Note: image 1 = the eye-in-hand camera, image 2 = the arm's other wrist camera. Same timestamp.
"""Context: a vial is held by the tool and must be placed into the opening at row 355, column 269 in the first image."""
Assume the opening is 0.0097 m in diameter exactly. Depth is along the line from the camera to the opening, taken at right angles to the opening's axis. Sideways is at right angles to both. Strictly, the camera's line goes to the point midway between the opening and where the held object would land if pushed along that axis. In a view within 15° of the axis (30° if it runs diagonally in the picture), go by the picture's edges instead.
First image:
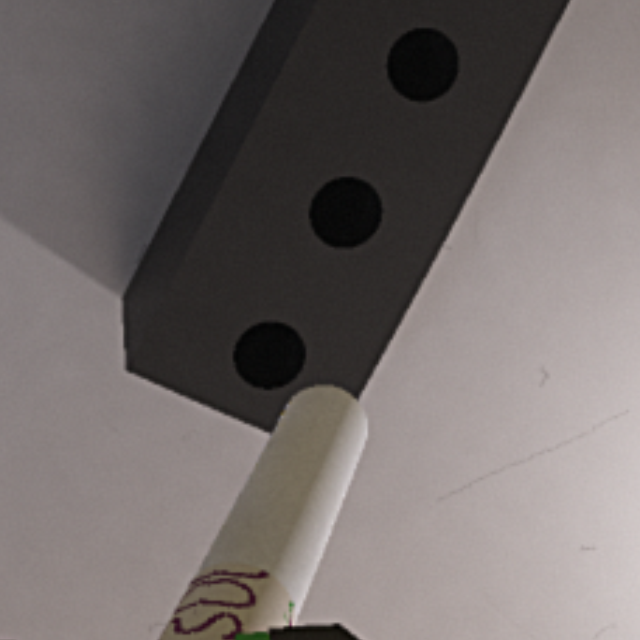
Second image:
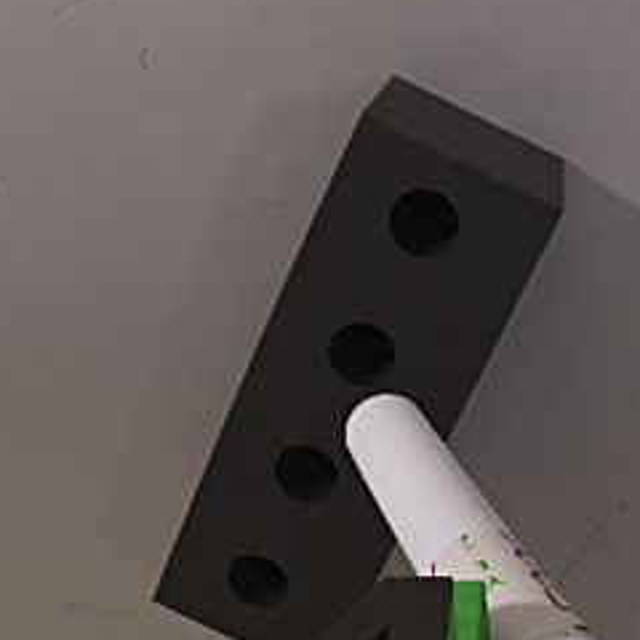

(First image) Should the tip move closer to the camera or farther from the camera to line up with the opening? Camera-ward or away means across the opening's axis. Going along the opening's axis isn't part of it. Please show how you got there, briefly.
The first image: tip at (327, 420), opening at (269, 355)
The second image: tip at (383, 429), opening at (423, 223)
Let g be the gap along the axis, d the offset away from the first image's camera, and s the offset to the right in the first image
s ≈ 3.3 mm
In the first image it looks 8.0 mm out along the axis: 0.36 g + 0.93 d - 0.02 s = 8.0
In the second image it looks 21.7 mm out along the axis: 0.3 g - 0.69 d + 0.66 s = 21.7
Solving: g = 45.0 mm, d = -8.7 mm
So: farther

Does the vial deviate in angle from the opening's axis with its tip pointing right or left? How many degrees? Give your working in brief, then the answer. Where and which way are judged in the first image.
Tip at (327, 420)
30 mm back along its center line: (253, 580)
If it were straight, that would be at (391, 565)
The difference has a component of 133.7 px left
At about 12.96 px/mm, that's 133.7 / 12.96 = 10.3 mm
Its back end leans asin(10.3 / 30) = 20° that way, so its tip points right
So: right, 20°

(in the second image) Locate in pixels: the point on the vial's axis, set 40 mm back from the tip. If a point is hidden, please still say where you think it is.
(502, 610)

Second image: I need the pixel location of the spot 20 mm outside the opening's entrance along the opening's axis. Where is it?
(406, 268)

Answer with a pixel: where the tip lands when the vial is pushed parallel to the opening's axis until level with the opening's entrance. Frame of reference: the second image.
(427, 289)

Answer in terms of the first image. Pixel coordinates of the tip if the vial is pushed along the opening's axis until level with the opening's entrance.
(269, 287)
